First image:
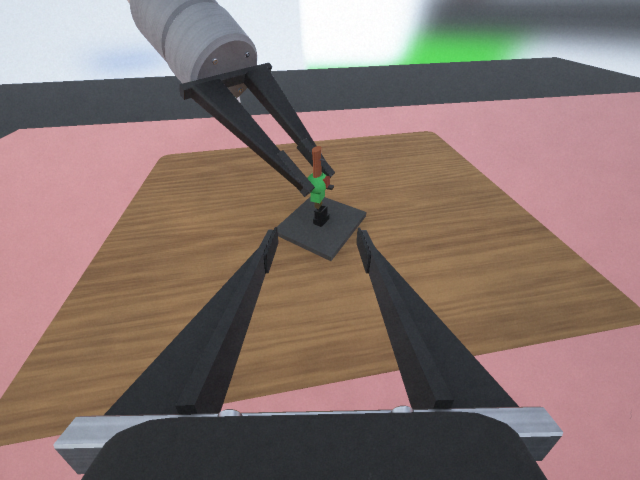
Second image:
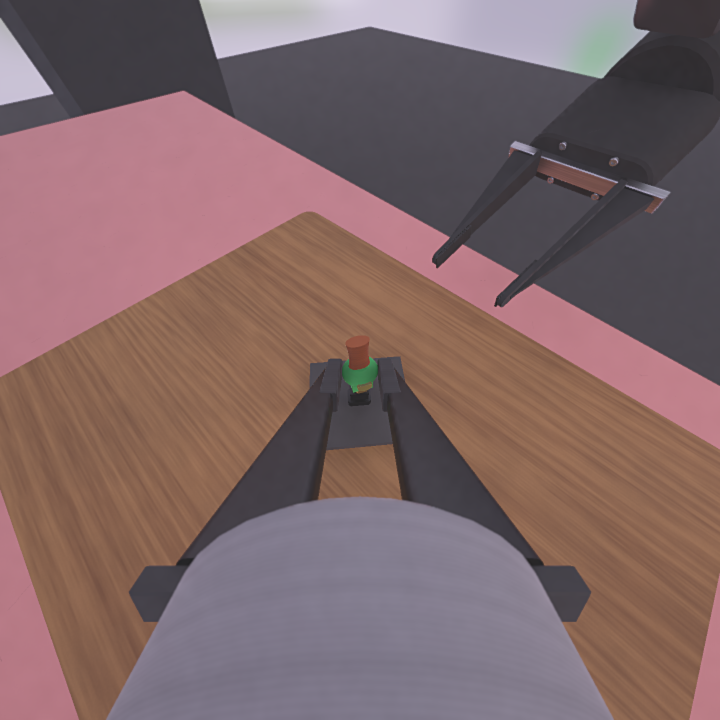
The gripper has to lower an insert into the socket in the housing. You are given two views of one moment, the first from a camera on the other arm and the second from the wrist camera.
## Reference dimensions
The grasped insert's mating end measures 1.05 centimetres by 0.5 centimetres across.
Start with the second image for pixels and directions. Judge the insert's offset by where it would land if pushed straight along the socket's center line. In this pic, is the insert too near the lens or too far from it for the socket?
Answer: Too near
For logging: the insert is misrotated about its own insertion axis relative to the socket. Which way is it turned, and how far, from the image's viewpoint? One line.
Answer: counterclockwise 10.1 degrees
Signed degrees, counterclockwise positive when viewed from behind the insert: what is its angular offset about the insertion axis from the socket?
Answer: +10.1
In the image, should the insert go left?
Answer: Yes
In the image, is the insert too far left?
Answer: No
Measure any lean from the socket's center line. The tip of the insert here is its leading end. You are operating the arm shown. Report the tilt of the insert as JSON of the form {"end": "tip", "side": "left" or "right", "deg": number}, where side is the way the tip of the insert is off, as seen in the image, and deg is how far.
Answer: {"end": "tip", "side": "right", "deg": 2.3}
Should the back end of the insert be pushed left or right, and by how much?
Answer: Right, 2.3°
